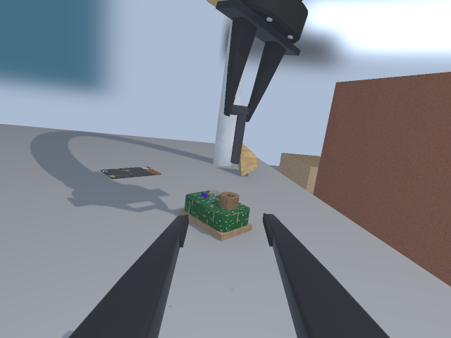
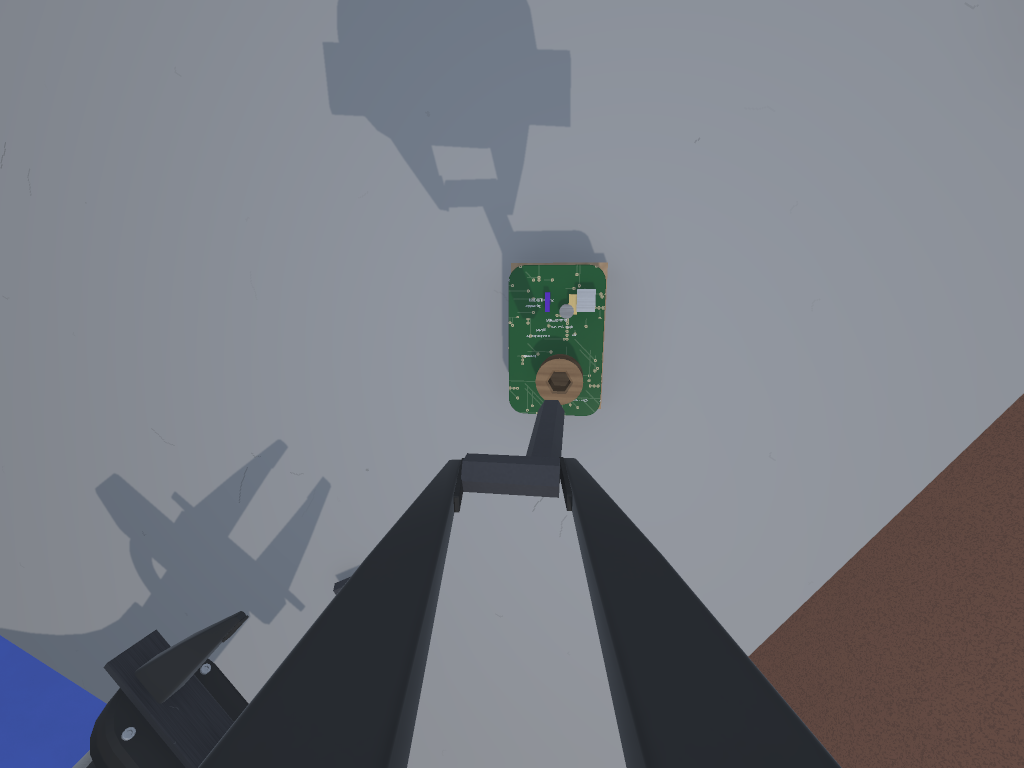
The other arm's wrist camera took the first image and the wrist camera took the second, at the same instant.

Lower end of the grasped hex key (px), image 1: (234, 163)
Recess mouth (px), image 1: (229, 195)
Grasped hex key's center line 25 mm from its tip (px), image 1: (238, 139)
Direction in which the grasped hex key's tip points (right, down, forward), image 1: [-0.14, 0.96, 0.23]
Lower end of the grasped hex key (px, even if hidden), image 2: (551, 410)
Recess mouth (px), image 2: (559, 382)
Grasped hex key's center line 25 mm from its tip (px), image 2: (547, 435)
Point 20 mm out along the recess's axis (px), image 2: (557, 393)
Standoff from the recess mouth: 36 mm
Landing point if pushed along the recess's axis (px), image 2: (556, 386)
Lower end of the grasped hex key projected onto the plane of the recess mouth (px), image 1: (230, 195)

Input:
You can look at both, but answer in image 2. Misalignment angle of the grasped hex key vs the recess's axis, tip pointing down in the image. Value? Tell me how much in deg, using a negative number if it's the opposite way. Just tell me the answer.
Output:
-1

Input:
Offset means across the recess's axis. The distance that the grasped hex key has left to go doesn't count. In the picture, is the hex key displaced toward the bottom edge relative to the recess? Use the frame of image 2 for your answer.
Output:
Yes

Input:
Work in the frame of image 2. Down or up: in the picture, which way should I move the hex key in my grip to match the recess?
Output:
up

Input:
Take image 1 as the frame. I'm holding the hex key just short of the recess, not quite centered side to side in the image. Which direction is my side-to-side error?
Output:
Rightward.

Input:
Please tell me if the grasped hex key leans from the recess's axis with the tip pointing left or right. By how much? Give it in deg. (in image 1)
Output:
Left, 1°
